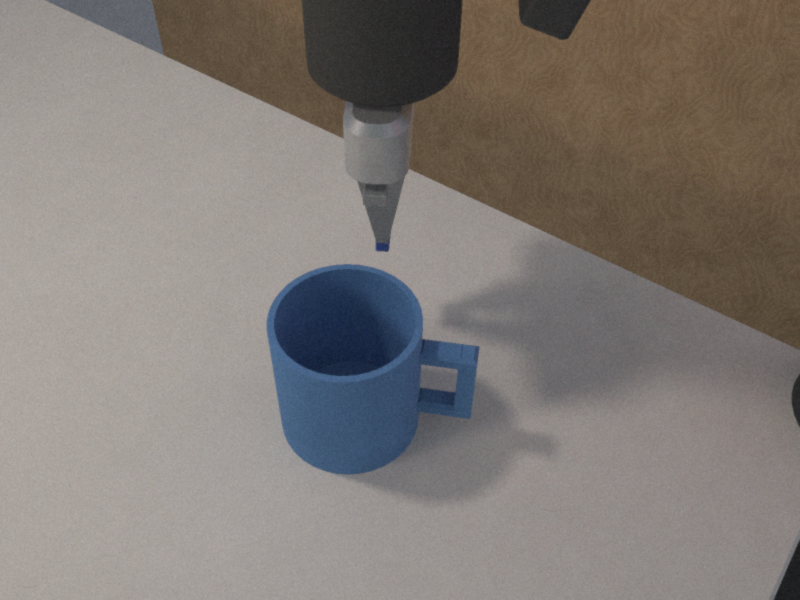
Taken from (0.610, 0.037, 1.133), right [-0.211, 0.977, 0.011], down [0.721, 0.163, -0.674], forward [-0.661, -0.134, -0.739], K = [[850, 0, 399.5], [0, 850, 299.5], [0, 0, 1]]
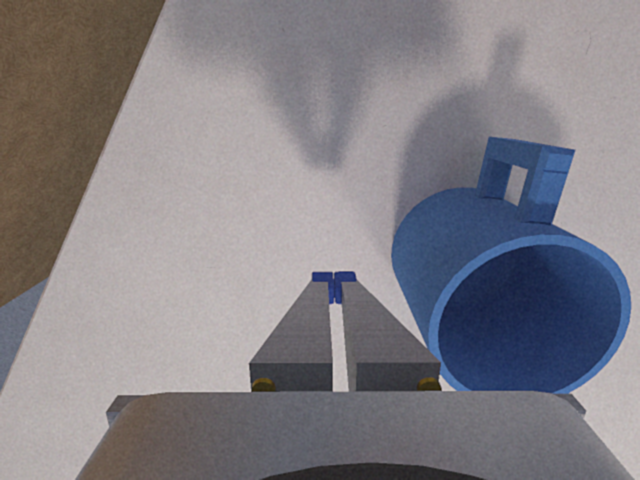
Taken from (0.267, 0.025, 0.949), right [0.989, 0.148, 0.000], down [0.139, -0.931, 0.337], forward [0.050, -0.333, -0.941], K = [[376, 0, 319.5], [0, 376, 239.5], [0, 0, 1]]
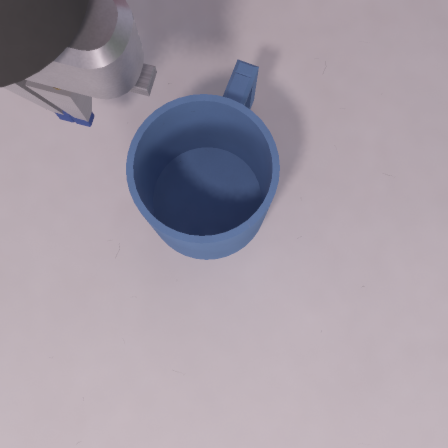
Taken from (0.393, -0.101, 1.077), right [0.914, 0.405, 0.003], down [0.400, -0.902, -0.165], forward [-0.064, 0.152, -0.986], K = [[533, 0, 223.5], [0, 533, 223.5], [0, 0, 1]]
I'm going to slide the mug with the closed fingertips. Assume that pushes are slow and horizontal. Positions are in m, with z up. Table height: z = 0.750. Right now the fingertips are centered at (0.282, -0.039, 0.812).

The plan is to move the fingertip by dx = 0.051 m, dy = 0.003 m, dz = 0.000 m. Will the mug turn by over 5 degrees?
No.
